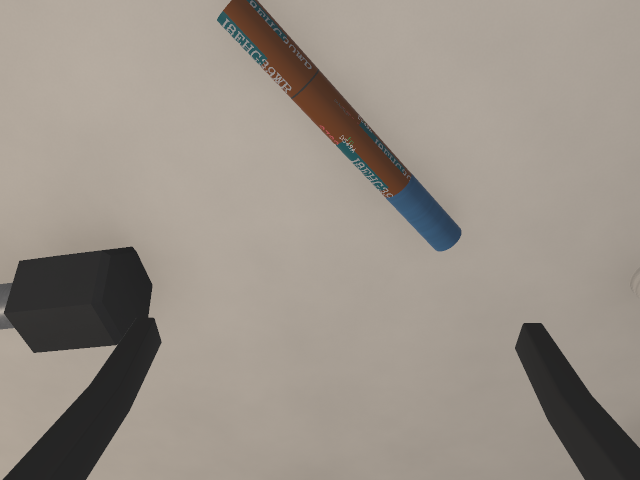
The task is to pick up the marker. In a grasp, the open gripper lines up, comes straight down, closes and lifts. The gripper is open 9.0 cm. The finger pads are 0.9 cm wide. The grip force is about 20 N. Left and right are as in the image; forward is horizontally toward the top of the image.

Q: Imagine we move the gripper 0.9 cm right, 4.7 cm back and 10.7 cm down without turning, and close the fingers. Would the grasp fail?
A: Yes

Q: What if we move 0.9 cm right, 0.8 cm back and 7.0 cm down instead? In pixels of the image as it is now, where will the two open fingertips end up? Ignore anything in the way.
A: [246, 219] and [473, 220]
